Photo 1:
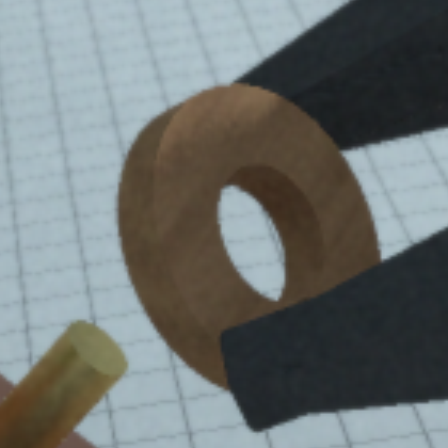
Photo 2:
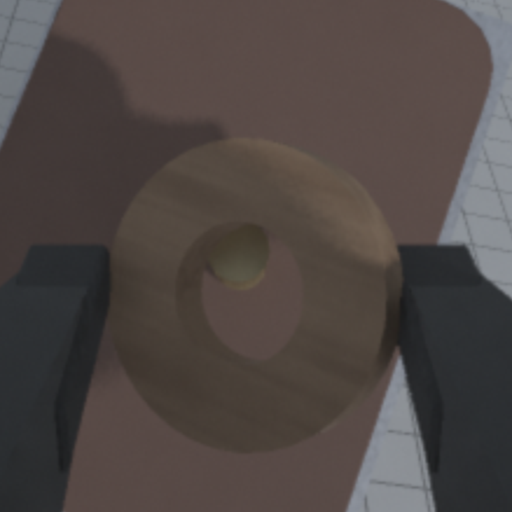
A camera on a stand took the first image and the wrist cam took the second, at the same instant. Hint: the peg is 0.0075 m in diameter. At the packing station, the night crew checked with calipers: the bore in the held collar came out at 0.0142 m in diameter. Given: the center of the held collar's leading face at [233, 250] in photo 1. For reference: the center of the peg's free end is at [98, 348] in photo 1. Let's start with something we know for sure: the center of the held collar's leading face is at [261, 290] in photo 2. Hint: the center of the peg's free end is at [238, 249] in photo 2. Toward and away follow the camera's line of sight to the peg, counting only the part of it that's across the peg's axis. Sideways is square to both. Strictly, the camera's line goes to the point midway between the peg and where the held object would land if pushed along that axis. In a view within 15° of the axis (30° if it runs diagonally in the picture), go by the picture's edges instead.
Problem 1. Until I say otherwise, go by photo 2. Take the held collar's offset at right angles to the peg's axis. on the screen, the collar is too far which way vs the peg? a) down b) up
a
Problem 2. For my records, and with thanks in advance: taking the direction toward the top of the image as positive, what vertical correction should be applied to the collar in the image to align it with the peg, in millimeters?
+6 mm
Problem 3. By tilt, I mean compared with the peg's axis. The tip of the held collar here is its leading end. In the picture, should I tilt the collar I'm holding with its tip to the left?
Yes
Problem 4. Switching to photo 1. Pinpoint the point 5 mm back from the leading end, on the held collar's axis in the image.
[267, 235]
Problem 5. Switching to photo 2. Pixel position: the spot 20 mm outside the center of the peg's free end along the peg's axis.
[236, 234]
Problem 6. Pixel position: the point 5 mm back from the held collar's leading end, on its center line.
[240, 293]
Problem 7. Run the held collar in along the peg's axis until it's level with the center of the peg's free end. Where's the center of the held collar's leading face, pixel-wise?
[260, 296]
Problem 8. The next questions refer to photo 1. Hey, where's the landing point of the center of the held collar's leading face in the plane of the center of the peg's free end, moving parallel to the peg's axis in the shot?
[138, 354]
